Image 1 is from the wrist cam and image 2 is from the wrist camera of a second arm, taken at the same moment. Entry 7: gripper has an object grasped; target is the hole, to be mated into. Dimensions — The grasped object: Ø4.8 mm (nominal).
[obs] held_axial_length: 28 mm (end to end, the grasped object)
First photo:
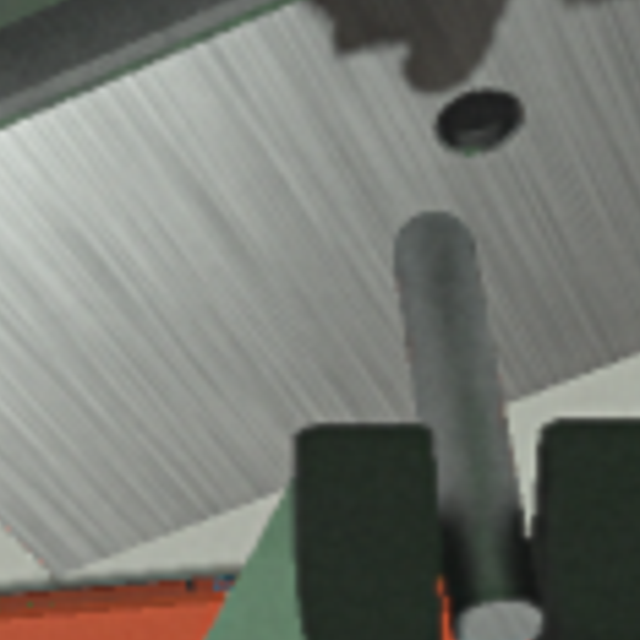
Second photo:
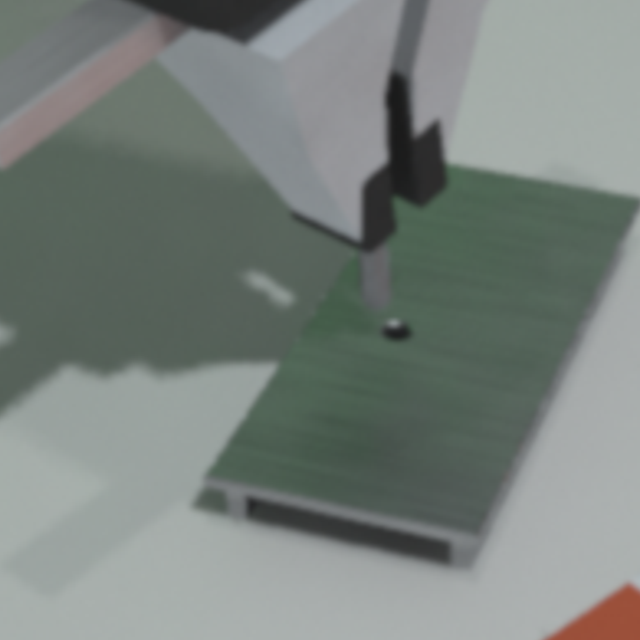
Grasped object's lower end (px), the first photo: (429, 222)
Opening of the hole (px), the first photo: (479, 122)
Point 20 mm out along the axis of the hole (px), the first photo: (556, 378)
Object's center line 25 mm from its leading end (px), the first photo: (489, 580)
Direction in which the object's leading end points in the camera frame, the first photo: [-0.10, -0.82, 0.56]
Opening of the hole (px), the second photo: (397, 330)
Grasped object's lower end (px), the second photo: (377, 306)
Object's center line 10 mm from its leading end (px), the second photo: (373, 256)
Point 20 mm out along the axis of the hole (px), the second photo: (395, 227)
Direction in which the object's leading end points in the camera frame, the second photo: [0.03, 0.78, 0.62]
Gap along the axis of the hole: 7 mm
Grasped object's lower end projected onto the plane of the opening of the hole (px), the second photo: (378, 343)
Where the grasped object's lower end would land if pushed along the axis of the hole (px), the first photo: (404, 132)
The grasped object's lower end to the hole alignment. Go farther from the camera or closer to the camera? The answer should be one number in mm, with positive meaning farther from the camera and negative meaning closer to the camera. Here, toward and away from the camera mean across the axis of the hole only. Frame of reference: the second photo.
3
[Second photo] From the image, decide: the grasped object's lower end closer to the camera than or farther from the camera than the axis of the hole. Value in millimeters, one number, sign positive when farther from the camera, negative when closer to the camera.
-3
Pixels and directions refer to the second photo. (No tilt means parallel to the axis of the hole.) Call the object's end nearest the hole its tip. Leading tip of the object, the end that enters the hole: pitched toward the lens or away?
Away
